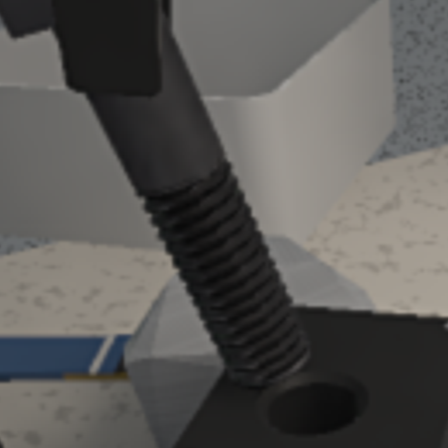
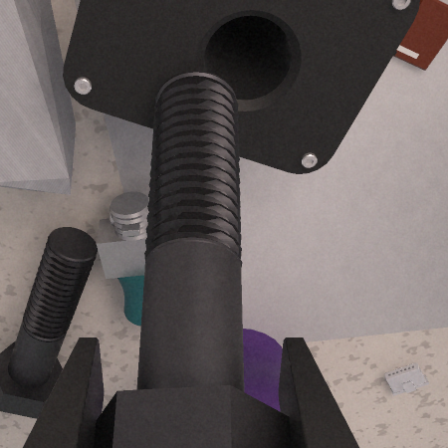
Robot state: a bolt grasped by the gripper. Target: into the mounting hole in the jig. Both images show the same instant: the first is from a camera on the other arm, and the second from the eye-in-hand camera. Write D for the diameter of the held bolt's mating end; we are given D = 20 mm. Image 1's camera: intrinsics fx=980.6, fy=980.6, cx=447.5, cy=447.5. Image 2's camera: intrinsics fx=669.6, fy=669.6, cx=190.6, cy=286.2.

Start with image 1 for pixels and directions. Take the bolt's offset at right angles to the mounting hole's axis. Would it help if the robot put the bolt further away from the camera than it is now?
No
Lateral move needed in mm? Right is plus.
7.7 mm
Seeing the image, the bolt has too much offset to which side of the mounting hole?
The left
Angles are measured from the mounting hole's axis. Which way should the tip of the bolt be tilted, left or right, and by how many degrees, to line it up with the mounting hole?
Left, 15 degrees
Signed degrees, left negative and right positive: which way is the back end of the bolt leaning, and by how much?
-15°
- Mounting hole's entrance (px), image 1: (313, 401)
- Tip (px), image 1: (272, 364)
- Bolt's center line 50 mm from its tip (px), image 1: (174, 158)
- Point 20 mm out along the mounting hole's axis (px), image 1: (303, 322)
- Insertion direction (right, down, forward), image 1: [0.02, 0.79, 0.61]
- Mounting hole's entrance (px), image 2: (248, 63)
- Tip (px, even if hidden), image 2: (196, 101)
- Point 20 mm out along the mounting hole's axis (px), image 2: (255, 104)
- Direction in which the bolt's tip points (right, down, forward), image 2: [0.02, -0.85, 0.53]
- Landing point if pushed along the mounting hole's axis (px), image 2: (196, 95)
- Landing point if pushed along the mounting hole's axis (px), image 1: (274, 375)
